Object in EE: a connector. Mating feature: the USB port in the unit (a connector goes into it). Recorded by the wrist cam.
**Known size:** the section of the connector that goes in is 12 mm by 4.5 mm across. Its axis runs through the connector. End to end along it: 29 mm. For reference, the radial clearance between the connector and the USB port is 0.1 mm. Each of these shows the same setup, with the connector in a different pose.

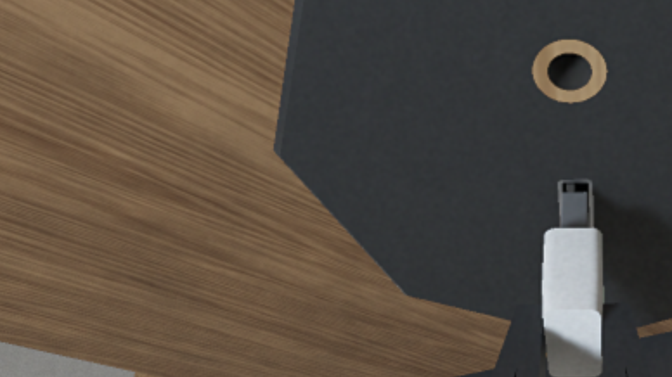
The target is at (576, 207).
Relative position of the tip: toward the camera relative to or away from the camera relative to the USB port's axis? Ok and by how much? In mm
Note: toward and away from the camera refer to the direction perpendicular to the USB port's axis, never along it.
0 mm
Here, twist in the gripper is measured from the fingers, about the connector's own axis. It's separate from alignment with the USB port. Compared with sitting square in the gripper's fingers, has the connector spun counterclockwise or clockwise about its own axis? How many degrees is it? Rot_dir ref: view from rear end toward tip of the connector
0°
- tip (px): (576, 216)
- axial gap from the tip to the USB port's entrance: 2 mm

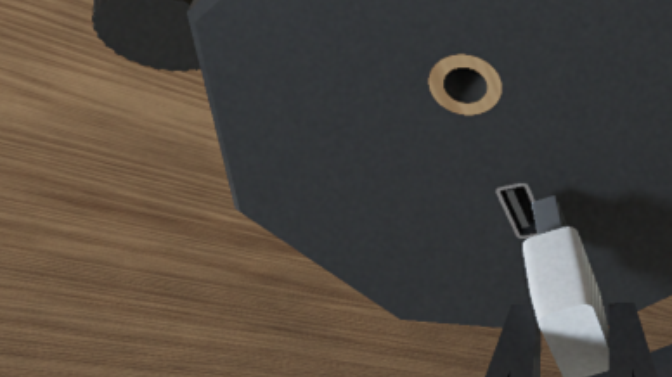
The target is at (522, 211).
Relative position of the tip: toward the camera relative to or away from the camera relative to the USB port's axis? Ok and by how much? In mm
2 mm toward
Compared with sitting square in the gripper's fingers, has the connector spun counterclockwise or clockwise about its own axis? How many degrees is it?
13° counterclockwise
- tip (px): (552, 221)
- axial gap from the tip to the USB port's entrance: 4 mm

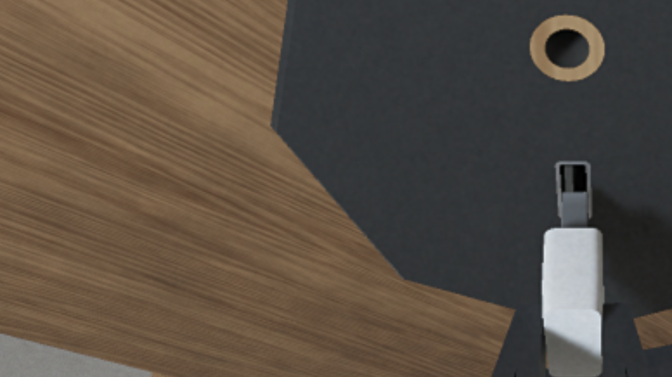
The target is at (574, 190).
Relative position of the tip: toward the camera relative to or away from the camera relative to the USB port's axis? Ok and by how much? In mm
3 mm away
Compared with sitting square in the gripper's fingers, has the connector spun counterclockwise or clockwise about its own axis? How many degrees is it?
0°
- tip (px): (576, 216)
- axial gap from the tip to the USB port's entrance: 3 mm

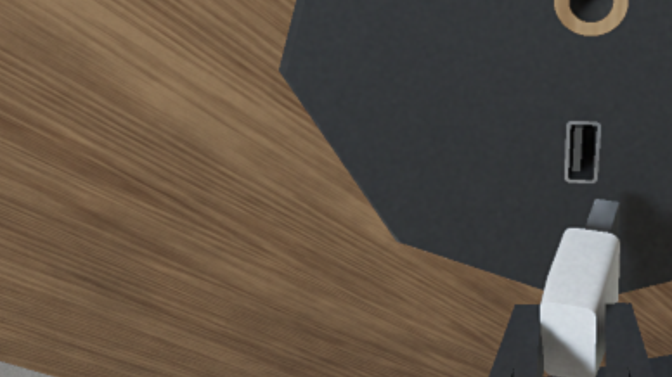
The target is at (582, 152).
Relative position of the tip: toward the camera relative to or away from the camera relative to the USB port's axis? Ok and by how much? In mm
9 mm away
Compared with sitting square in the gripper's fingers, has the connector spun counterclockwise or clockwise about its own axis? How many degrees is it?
1° clockwise
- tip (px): (607, 225)
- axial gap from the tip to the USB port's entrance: 9 mm

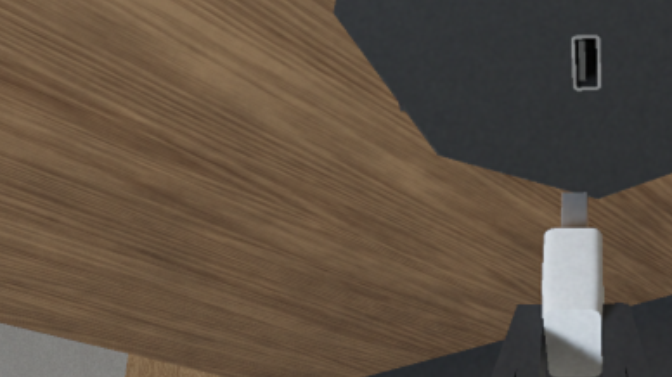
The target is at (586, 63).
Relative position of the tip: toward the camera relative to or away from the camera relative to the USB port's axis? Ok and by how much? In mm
1 mm toward
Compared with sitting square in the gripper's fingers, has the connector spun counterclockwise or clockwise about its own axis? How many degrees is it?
0°
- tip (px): (576, 216)
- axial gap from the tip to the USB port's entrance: 49 mm

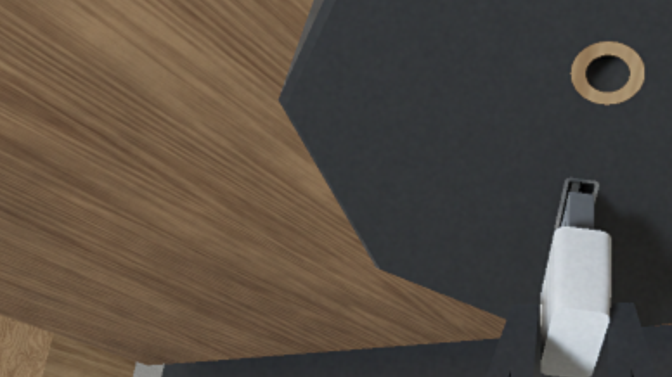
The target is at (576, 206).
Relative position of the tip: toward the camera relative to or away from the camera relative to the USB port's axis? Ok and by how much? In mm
0 mm
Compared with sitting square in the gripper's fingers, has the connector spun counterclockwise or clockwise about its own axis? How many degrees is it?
12° clockwise
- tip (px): (576, 216)
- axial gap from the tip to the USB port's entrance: 3 mm

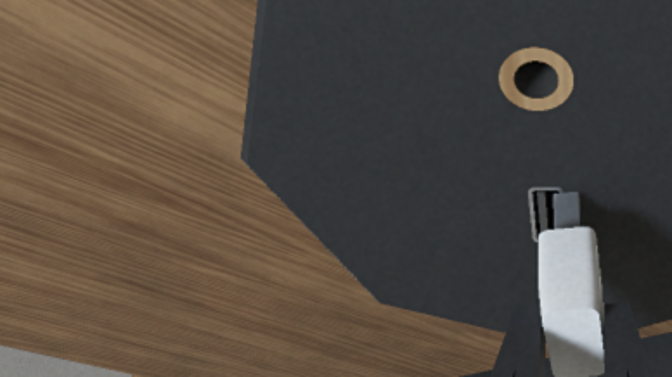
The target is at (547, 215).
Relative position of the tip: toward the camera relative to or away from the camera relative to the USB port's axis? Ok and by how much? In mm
0 mm
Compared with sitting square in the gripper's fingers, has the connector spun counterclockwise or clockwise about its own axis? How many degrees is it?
3° counterclockwise
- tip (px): (569, 216)
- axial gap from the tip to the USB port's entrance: 0 mm

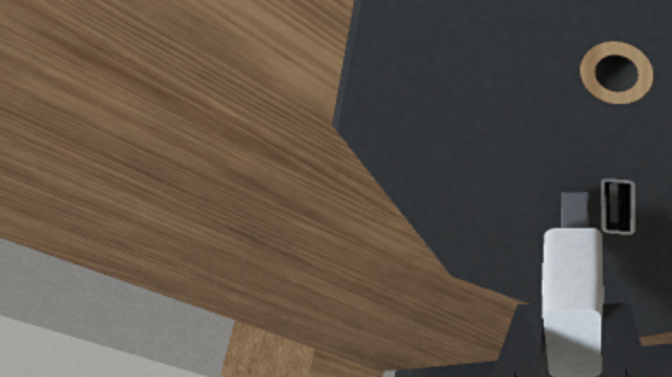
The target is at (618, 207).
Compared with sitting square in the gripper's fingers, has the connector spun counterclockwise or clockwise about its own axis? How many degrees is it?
0°
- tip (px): (576, 216)
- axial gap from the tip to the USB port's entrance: 4 mm
